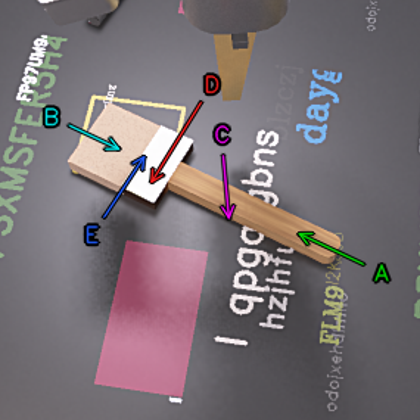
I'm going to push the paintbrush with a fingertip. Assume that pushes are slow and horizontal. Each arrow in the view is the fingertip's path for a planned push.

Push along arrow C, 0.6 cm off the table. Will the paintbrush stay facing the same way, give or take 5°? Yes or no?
No
